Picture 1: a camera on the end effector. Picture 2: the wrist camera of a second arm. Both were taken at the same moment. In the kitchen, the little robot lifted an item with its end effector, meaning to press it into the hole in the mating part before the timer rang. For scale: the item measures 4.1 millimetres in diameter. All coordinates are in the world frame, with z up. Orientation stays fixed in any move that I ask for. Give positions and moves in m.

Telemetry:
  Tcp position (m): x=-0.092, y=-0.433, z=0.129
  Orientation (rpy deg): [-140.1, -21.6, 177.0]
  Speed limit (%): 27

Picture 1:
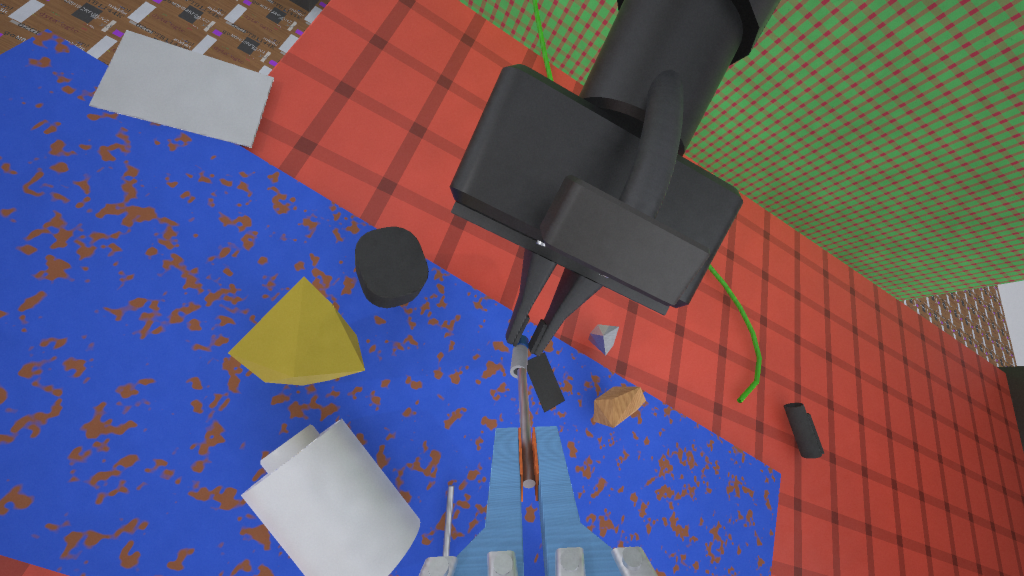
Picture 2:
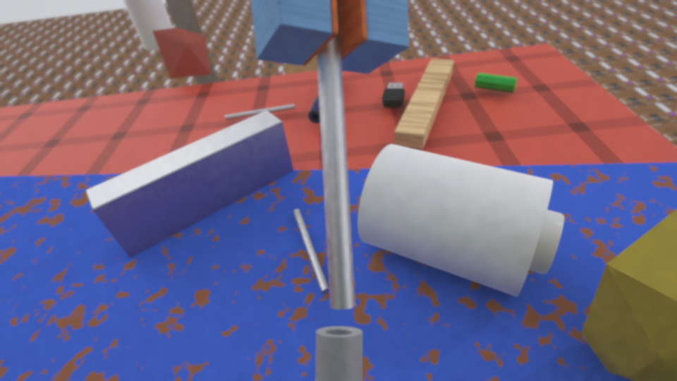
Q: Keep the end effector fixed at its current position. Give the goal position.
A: x=-0.092, y=-0.433, z=0.129
